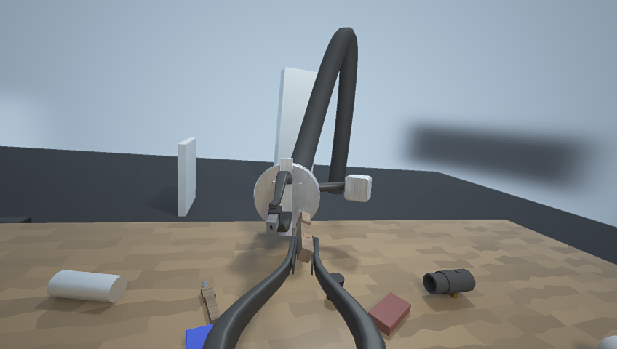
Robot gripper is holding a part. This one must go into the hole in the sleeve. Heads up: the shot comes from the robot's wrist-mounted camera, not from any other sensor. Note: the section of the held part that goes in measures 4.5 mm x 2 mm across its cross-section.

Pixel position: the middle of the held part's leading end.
(302, 212)
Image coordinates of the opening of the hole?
(271, 228)
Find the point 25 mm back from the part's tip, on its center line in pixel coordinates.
(303, 227)
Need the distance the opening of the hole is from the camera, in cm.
20.2 cm
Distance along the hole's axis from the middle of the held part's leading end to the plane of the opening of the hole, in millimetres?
3.0 mm
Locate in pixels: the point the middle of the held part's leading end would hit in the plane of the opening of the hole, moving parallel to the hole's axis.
(302, 210)
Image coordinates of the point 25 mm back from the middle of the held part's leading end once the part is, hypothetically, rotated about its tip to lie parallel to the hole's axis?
(300, 230)
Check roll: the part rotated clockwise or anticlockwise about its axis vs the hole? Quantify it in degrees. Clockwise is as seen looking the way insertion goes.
Can't tell exactly from this view: probably between 47° clockwise and 2° anticlockwise. A closer look or another angle would help.
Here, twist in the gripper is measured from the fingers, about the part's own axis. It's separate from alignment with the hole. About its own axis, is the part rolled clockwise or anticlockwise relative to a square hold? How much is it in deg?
Hard to tell from this view: somewhere between 39° clockwise and 9° anticlockwise. I'd look again from closer, or from another side.
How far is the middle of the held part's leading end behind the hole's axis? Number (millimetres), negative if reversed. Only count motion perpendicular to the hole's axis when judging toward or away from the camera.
-22.0
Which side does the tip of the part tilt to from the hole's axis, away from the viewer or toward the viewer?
away
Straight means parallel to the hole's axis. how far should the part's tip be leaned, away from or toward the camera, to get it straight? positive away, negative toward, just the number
-6°
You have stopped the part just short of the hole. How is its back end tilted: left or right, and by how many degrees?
Right, 4°
